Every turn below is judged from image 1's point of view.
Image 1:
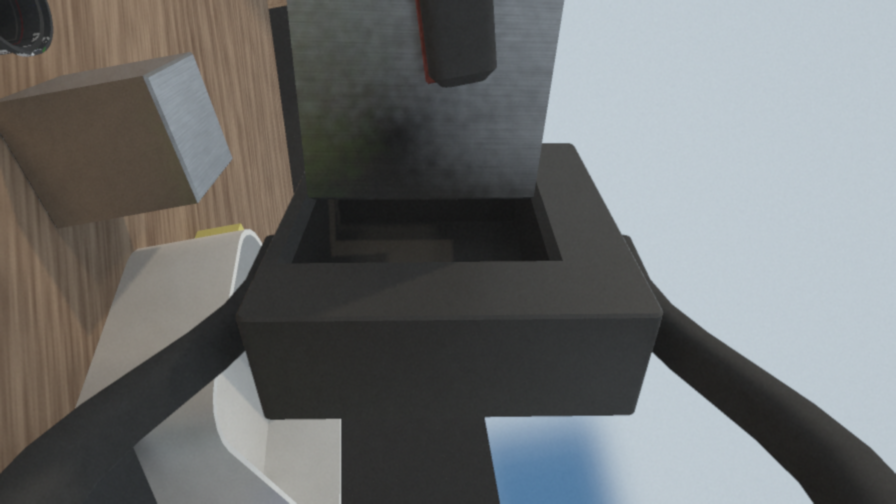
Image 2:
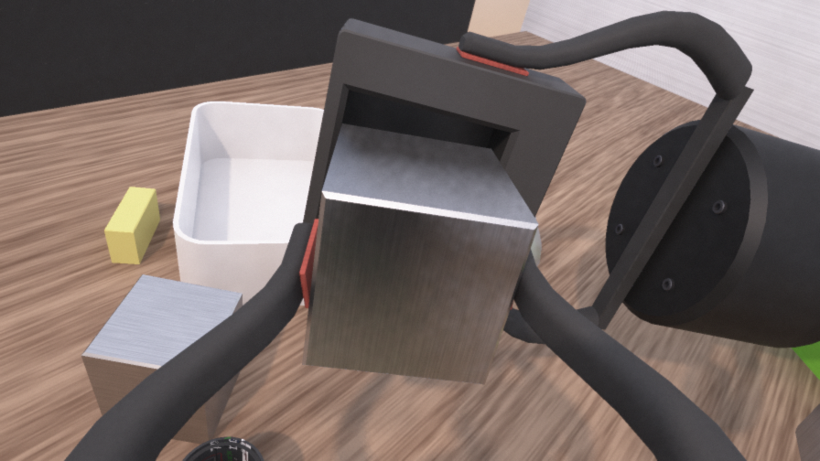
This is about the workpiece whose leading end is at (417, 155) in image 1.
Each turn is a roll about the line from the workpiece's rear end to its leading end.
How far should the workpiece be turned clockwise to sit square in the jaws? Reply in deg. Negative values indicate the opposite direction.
-10
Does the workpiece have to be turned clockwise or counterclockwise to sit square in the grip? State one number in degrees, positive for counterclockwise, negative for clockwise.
+10
